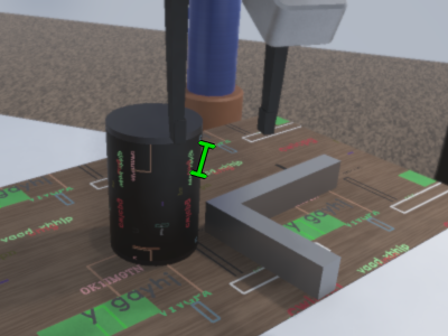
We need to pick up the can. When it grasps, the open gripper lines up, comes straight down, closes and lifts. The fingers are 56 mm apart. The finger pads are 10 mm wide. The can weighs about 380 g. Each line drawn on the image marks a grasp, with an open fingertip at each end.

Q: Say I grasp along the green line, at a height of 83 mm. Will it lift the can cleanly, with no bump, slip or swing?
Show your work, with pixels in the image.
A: Open fingertips: (198, 174) and (206, 144)
Way in: clear.
The fingers overlap it by 27 mm from their tips.
They meet a corner or a slope.
That's too steep for friction to hold.
Answer: No
